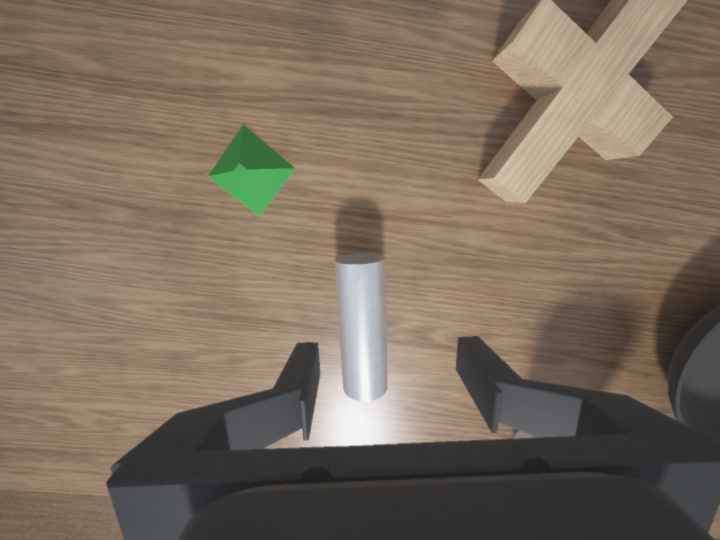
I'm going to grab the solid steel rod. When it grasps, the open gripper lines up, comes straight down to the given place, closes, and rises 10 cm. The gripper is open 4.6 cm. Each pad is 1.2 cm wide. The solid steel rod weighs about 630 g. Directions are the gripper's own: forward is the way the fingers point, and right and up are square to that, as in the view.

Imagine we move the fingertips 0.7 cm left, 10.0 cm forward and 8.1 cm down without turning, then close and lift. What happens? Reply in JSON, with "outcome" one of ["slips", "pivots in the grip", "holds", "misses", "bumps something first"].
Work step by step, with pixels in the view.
Open fingertips: (331, 382) and (394, 380)
Their height above the table: 1.5 cm
Way in: clear.
The fingers overlap it by 1.8 cm from their tips.
Width at the pads: 3.2 cm
Once gripped, the pads press on it head-on.
Weight: about 630 g
Center of mass: (362, 326), 4.5 cm horizontally from the middle of where it's gripped
That's more twist than the pads can resist.
Answer: {"outcome": "pivots in the grip"}

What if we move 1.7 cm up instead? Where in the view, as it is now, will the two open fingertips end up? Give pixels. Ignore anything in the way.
(316, 310) and (459, 305)

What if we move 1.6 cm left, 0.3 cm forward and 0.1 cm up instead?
(273, 351) and (406, 346)
